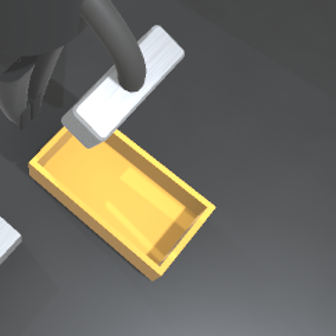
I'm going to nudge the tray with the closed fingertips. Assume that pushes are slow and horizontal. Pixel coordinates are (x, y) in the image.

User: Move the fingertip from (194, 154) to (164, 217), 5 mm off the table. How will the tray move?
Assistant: It slides, and turns clockwise by about 30° (seen from above).
